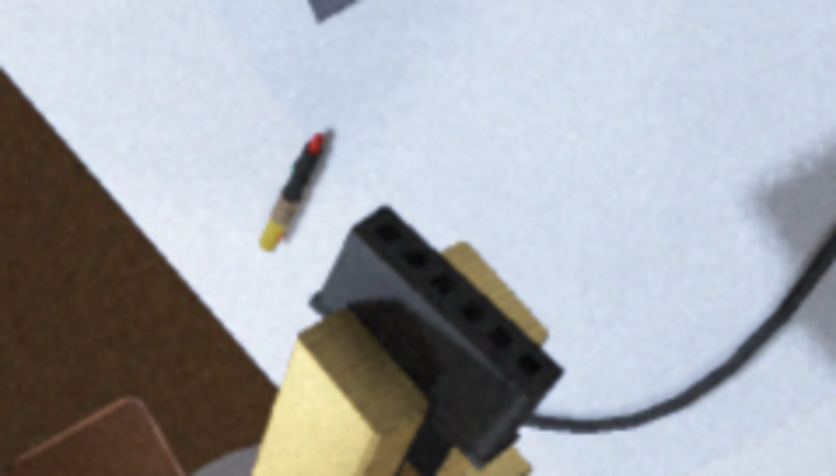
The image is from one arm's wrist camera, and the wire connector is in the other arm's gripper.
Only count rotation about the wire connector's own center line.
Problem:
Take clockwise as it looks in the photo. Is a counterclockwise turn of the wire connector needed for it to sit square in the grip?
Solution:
no
